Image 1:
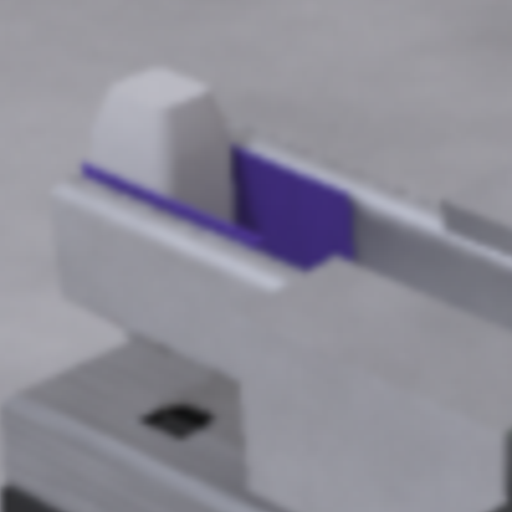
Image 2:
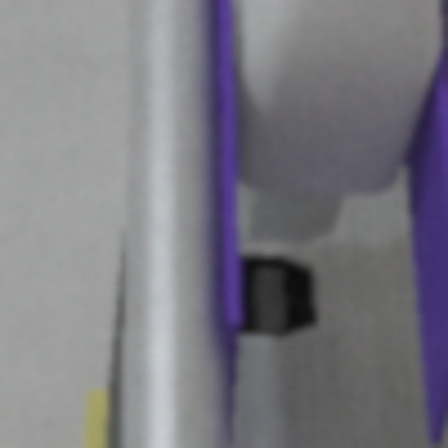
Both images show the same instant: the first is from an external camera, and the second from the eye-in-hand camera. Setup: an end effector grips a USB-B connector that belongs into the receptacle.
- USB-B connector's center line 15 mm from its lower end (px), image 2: (314, 96)
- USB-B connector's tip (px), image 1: (166, 337)

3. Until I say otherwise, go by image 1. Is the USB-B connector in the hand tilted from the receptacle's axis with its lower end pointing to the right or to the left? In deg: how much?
1 degree left
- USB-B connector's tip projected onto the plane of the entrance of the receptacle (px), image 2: (272, 275)
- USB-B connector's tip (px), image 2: (288, 204)

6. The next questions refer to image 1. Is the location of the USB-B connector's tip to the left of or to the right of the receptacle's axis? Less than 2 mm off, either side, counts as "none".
none

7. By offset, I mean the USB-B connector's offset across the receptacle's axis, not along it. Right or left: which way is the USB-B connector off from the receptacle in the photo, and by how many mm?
Left, 1.3 mm
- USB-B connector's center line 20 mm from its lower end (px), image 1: (162, 196)

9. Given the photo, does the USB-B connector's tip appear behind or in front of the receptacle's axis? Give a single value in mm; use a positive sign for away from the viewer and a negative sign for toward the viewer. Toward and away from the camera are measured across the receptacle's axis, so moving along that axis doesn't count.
1.6
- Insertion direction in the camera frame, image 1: [0.01, 0.90, 0.43]
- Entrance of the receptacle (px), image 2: (272, 295)
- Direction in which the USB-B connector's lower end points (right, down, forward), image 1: [0.00, 0.90, 0.43]
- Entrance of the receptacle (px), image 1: (179, 420)
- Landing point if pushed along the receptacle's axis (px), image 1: (169, 414)
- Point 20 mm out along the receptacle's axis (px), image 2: (303, 164)
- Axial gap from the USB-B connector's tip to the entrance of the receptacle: 11.2 mm
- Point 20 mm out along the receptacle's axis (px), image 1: (174, 281)
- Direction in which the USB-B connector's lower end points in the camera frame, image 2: [-0.09, 0.58, 0.81]

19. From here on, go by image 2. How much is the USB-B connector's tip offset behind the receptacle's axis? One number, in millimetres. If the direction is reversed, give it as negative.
2.0
